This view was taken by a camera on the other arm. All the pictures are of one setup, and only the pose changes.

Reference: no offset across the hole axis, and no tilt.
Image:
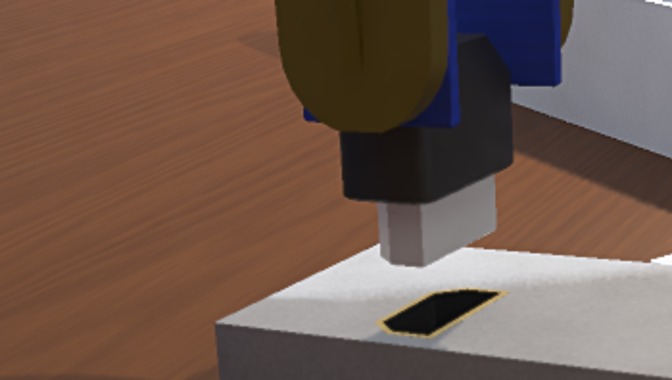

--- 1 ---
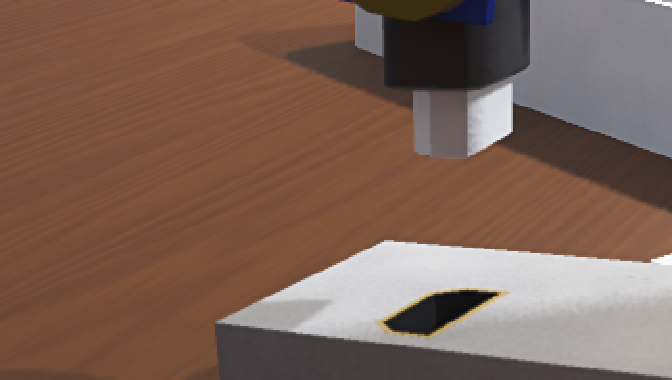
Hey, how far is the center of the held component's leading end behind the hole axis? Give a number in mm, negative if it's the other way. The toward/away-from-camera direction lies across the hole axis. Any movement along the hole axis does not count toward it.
3.9

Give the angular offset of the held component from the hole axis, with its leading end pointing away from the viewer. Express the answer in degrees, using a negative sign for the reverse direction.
-2

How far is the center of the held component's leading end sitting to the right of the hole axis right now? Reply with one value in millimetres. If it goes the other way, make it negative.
4.6

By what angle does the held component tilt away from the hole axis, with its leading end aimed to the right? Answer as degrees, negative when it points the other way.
-2
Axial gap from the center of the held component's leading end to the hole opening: 24.2 mm

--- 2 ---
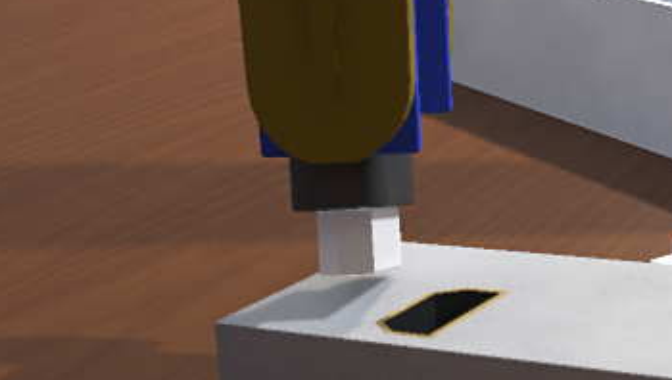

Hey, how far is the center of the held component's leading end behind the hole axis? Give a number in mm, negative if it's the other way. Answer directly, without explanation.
11.7

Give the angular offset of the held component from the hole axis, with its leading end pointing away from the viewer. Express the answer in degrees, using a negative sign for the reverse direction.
-13

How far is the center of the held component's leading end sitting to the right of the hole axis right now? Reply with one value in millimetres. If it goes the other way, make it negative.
-11.5

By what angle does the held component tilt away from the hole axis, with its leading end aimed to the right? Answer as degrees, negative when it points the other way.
0
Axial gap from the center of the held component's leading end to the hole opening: 3.6 mm

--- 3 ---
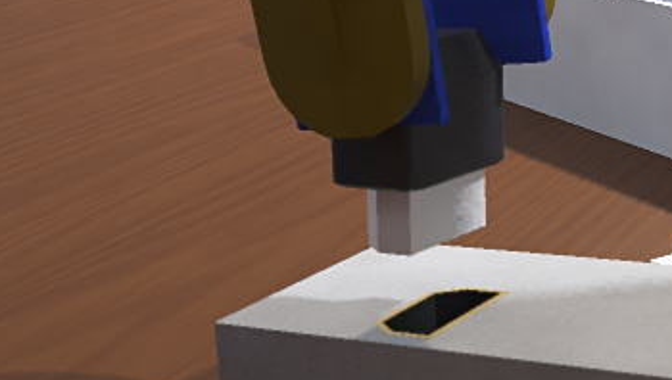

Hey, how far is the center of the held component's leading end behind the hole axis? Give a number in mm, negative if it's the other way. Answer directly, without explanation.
0.9

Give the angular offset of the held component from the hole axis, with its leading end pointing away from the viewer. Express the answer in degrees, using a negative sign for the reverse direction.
-2

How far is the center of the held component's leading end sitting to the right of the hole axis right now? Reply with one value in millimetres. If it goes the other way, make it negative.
-1.7

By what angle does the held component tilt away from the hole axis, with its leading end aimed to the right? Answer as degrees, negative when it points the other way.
-1
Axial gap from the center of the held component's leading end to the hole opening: 11.0 mm

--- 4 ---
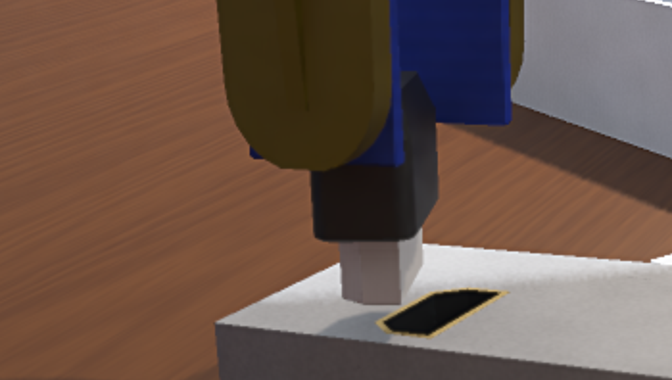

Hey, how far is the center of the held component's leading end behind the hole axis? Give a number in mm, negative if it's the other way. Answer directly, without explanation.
-3.0

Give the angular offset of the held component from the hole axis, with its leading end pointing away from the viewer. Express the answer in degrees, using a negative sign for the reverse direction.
-1

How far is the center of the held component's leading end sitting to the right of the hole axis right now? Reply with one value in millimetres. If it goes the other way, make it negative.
-8.0

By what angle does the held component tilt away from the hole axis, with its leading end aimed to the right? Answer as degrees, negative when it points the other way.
-1
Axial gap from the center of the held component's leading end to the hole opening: 5.4 mm

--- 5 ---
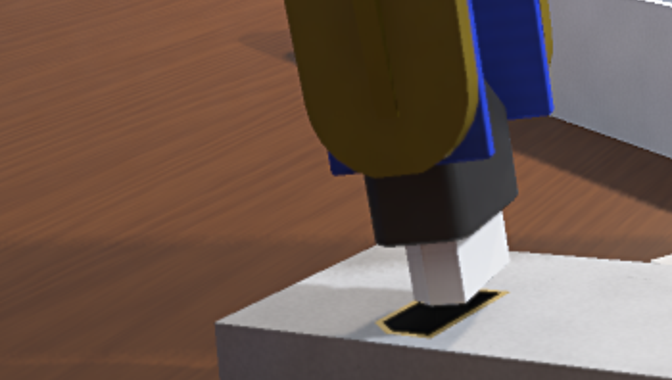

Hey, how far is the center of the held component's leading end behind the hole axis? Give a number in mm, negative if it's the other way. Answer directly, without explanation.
2.3

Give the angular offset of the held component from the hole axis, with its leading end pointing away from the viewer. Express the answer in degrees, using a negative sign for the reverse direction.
-2

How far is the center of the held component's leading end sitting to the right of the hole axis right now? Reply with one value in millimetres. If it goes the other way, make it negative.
3.6

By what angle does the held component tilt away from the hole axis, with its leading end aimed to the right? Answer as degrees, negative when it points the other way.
6
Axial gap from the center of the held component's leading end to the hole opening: 3.2 mm

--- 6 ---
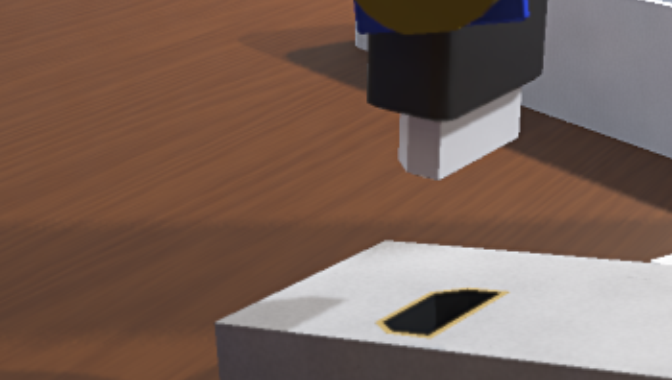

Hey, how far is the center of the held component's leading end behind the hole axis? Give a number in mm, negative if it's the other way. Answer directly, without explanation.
6.5

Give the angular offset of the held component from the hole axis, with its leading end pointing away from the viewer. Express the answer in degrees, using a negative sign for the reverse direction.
9

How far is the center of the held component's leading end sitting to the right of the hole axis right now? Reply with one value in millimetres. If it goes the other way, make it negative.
3.5

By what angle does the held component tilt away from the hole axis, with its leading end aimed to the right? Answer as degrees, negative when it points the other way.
-5
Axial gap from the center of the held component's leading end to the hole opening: 22.6 mm

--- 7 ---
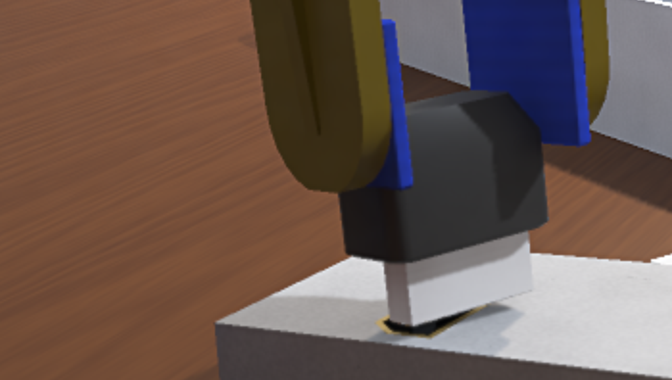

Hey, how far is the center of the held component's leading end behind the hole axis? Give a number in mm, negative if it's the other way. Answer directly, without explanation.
-3.7

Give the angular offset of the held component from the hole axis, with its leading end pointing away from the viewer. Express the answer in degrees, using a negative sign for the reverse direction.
-2

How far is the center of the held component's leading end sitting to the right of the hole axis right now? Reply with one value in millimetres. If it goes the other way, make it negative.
2.7

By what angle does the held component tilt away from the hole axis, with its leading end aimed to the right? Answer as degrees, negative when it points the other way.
3
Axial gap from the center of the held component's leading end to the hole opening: 1.9 mm
